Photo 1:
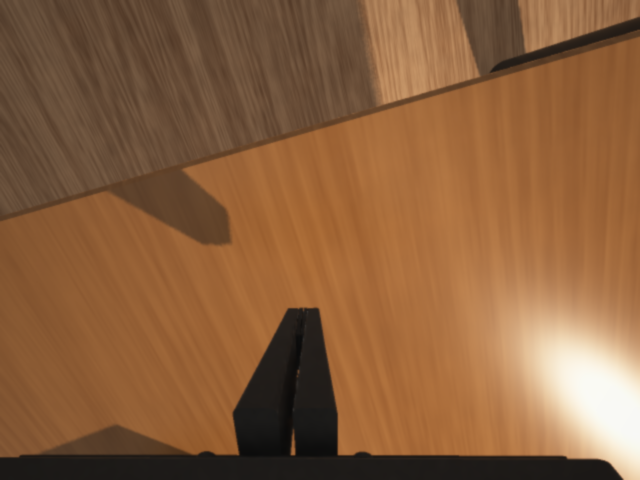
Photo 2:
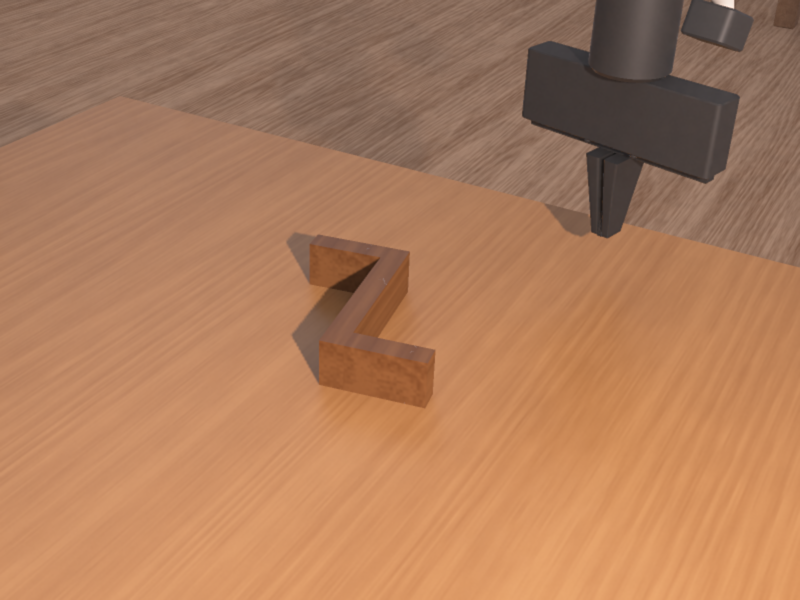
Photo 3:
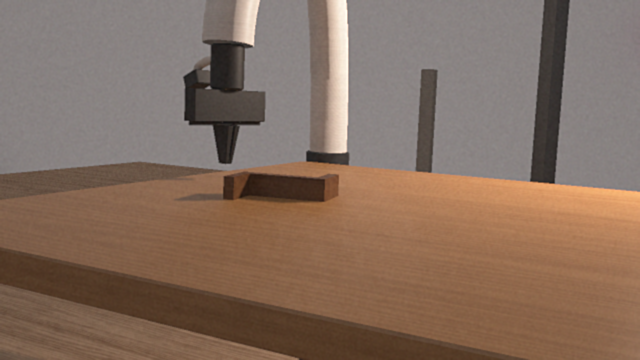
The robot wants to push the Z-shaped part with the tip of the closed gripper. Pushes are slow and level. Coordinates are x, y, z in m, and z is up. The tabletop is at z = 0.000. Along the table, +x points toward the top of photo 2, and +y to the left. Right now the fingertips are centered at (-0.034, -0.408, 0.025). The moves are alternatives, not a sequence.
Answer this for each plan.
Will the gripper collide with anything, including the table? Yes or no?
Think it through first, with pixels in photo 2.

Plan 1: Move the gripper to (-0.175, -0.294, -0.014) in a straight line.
Path of the gripper's tip: (605, 232) to (434, 400)
Height above the table: 0.025 m to -0.014 m
After 0.119 m, a finger hits the table at (511, 331).
Answer: Yes

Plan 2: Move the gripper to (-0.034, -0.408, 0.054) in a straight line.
Path of the gripper's tip: (605, 232) to (611, 192)
Height above the table: 0.025 m to 0.054 m
Nothing is in the way.
Answer: No

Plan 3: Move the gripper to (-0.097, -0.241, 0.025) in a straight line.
Path of the gripper's tip: (605, 232) to (345, 270)
Height above the table: 0.025 m to 0.025 m
After 0.128 m, a finger hits the Z-shaped part at (407, 254).
Answer: Yes

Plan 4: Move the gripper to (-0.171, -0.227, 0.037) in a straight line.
Path of the gripper's tip: (605, 232) to (315, 315)
Height above the table: 0.025 m to 0.037 m
Nothing is in the way.
Answer: No

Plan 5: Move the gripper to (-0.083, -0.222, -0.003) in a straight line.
Path of the gripper's tip: (605, 232) to (315, 298)
Height above the table: 0.025 m to -0.003 m
After 0.128 m, a finger hits the Z-shaped part at (409, 251).
Answer: Yes
